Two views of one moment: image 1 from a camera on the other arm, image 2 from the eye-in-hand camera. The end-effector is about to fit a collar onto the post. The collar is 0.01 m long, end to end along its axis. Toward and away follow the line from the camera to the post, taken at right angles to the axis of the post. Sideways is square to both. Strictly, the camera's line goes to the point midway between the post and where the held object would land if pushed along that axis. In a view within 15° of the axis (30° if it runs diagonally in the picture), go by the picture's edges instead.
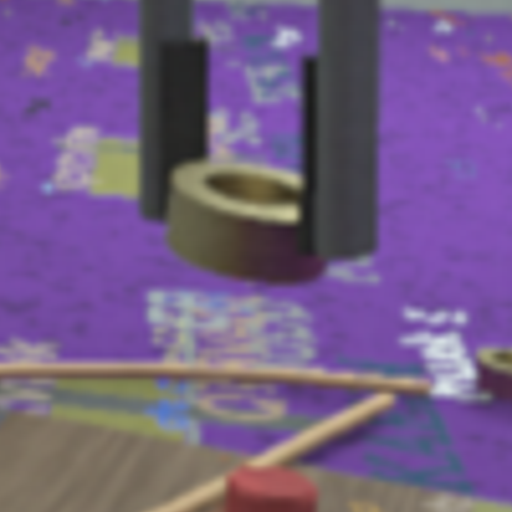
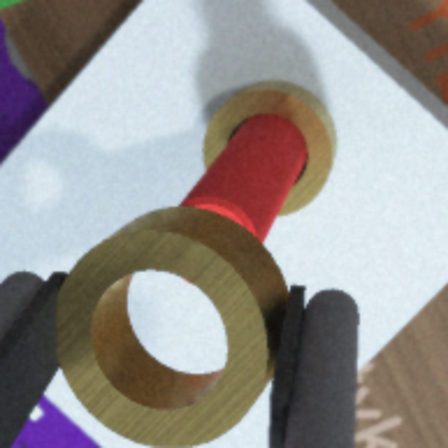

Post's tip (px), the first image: [272, 480]
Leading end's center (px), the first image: [244, 254]
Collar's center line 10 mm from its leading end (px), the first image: [254, 190]
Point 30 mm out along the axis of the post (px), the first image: [284, 286]
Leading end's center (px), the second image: [190, 308]
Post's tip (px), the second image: [208, 245]
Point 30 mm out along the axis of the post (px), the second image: [158, 323]
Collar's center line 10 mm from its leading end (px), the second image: [158, 340]
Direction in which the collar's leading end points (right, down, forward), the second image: [0.27, -0.14, 0.95]
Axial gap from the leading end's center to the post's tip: 34 mm
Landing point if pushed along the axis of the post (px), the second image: [242, 221]
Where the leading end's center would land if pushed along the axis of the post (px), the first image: [231, 474]

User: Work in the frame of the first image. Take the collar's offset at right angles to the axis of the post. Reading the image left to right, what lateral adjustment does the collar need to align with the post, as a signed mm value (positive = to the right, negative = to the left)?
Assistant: +6 mm

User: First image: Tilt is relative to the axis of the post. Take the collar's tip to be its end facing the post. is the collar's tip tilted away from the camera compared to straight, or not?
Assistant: yes

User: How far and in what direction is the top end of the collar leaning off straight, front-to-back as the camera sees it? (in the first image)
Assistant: 5° toward the camera
